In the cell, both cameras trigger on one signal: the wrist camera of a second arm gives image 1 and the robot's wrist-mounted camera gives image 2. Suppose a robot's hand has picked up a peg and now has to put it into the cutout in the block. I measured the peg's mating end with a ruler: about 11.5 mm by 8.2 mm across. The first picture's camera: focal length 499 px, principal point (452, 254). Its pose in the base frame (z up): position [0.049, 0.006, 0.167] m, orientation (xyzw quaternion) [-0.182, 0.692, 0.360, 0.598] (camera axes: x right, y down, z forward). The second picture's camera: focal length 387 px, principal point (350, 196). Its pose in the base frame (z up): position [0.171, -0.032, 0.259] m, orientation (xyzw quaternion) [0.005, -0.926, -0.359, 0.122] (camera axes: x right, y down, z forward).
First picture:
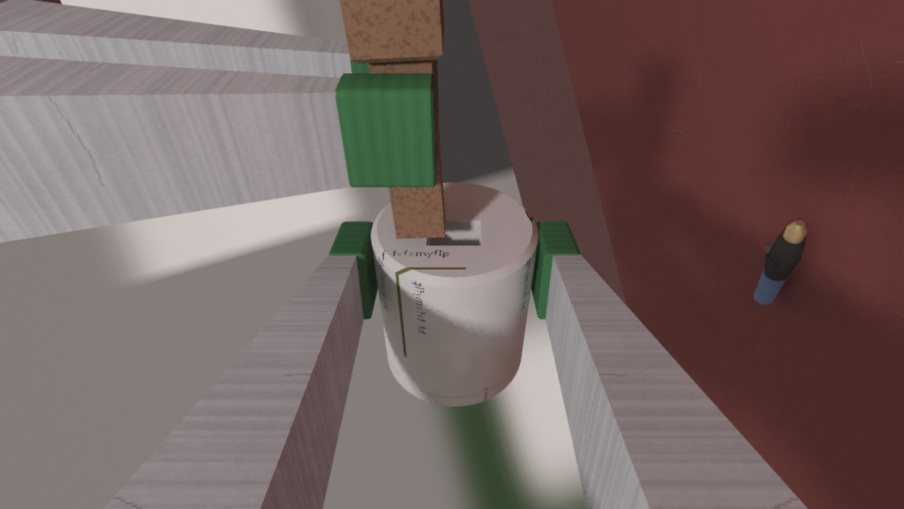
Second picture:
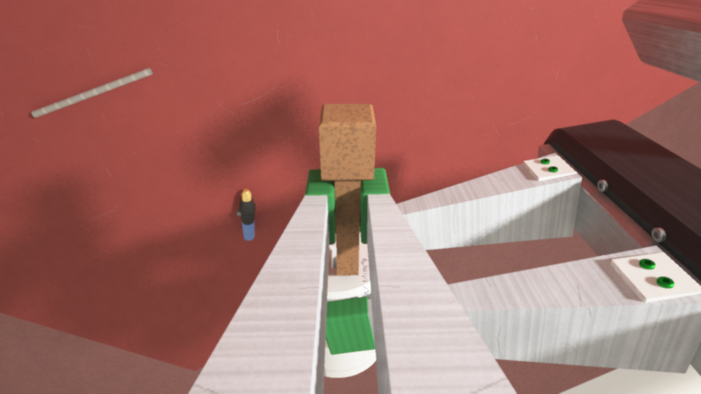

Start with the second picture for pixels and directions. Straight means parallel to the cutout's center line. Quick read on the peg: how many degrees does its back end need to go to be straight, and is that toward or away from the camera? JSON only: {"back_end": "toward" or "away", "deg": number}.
{"back_end": "away", "deg": 3}

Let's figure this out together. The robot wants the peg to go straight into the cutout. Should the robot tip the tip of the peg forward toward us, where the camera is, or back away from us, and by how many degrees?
Forward toward us, 3 degrees.

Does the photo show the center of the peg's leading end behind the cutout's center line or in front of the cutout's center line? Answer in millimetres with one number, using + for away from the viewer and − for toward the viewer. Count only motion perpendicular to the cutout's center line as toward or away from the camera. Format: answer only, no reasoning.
-8.0

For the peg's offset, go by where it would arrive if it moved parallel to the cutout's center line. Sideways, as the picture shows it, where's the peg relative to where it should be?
Too far right

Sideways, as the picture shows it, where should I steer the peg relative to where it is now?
Further left
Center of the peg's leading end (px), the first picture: (421, 227)
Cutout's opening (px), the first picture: (454, 232)
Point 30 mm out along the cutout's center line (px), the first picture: (454, 120)
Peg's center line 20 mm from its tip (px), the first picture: (413, 155)
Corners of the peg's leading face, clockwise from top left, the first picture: (399, 218), (445, 216), (444, 237), (396, 238)
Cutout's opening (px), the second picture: (343, 256)
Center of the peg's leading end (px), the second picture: (347, 264)
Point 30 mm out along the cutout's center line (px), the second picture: (342, 194)
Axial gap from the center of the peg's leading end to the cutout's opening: 2.8 mm
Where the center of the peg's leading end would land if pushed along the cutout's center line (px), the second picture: (347, 270)
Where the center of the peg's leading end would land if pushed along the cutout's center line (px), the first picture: (422, 236)
